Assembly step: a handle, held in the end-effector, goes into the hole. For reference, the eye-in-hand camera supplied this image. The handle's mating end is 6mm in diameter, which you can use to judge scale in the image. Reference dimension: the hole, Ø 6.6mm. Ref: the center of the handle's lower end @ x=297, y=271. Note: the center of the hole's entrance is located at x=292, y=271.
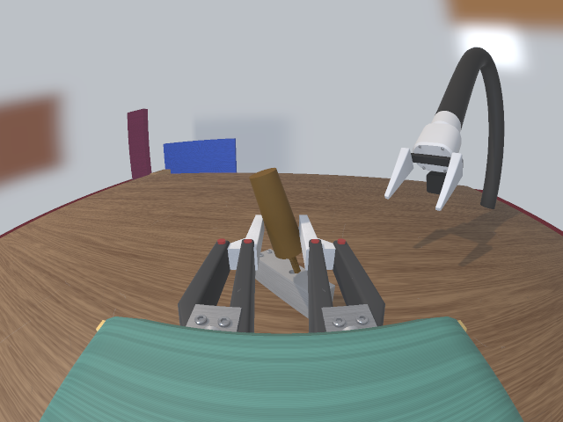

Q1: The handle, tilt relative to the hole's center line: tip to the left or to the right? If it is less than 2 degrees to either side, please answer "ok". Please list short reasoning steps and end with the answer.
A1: Tip at x=297, y=271
50 mm back along its center line: x=279, y=220
If it were straight, that would be at x=299, y=216
The difference has a component of 19.9 px to the left
At about 1.34 px/mm, that's 19.9 / 1.34 = 14.9 mm
Its tail end leans asin(14.9 / 50) = 17° that way, so its tip points to the right
Answer: Right

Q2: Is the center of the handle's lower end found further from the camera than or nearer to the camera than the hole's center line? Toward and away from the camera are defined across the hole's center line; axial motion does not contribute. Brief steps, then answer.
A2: Tip at x=297, y=271, hole at x=292, y=271
Gap along the axis ≈ 5.8 mm
Pushed straight in, it lands at x=297, y=276
Its miss has a component of 4.9 px nearer to the camera
Scale that way ≈ 0.65 px/mm
Offset = 4.9 / 0.65 = 7.5 mm
Answer: Nearer

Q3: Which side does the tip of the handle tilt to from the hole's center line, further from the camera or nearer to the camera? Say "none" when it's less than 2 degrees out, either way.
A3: Further

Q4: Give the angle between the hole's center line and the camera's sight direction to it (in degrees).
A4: 55

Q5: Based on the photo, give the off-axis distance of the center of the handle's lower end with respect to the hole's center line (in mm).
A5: 8.5
